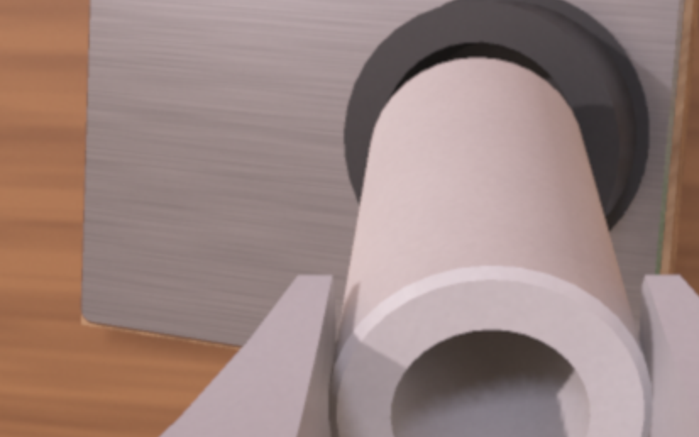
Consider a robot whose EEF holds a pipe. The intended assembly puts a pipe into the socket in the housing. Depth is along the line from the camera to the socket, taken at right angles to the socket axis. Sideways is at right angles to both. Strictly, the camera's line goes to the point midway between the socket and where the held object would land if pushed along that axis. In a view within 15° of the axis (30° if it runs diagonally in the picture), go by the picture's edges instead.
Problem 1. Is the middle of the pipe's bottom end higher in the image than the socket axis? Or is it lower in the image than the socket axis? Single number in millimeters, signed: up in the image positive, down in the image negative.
-2.0
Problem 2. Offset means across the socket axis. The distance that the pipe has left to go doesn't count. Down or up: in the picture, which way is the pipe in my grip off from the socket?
down
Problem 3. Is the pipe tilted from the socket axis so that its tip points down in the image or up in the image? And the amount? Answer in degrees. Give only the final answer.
Up, 20 degrees
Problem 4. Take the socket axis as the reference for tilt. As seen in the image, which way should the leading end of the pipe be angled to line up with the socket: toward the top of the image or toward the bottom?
bottom
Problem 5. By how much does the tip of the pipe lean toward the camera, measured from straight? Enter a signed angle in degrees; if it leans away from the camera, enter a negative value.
-8°
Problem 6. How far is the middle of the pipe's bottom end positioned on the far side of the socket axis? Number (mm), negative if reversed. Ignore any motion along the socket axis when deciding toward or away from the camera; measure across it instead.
-3.9
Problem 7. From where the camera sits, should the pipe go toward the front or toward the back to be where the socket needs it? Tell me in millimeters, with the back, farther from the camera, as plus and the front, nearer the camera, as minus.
+3.9 mm
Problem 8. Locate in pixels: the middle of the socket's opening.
(476, 144)
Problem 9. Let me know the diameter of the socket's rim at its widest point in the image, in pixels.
205 px
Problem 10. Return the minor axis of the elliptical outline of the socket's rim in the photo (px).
195 px
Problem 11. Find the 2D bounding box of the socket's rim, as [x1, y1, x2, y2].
[380, 41, 578, 245]
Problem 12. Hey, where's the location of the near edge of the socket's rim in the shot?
(568, 102)
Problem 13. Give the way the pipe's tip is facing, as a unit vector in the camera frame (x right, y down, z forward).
[0.00, -0.35, 0.94]
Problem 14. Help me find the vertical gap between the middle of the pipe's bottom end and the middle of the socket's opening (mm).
16.3 mm
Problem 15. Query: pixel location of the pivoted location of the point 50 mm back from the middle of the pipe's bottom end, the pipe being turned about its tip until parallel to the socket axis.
(335, 229)
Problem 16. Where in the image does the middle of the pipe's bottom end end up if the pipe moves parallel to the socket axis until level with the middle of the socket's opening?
(505, 146)
